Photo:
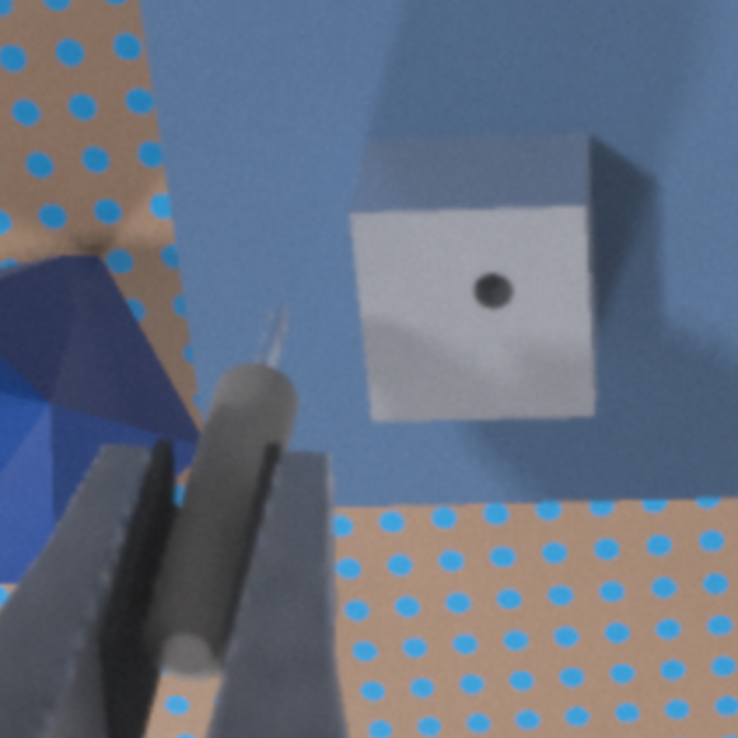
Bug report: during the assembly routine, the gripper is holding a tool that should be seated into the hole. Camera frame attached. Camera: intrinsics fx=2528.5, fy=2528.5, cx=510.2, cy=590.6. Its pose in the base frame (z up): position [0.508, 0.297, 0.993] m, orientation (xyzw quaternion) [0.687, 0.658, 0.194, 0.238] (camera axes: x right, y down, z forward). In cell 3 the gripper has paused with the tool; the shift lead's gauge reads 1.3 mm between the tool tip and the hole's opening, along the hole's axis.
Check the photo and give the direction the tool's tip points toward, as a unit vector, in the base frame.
[0.04, 0.00, -1.00]
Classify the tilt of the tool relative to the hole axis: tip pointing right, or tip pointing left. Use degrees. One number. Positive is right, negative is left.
+1
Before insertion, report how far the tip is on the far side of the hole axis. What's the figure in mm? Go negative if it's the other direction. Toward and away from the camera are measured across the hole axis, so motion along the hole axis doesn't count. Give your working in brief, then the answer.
Tip at (282, 302), hole at (493, 291)
Gap along the axis ≈ 1.3 mm
Pushed straight in, it lands at (284, 296)
Its miss has a component of 42.2 px away from the camera
Scale that way ≈ 8.94 px/mm
Offset = 42.2 / 8.94 = 4.7 mm
So: +4.7
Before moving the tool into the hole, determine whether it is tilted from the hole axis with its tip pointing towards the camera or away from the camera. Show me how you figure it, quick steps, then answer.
If it were straight, the tool would be seen about 30° from end-on
It's seen about 28° from end-on
Its tail end leans 30 - 28 = 2° towards the camera, so its tip points away from the camera
So: away
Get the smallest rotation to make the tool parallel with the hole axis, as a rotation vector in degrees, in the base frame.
[0, 3, 0]
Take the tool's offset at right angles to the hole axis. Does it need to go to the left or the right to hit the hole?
right
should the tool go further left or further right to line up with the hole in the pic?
further right
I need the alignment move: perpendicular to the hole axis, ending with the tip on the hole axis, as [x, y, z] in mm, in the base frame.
[0.1, 20.6, 0.0]
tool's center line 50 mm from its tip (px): (207, 579)
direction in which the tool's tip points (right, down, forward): [0.05, -0.55, 0.84]
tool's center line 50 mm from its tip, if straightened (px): (210, 602)
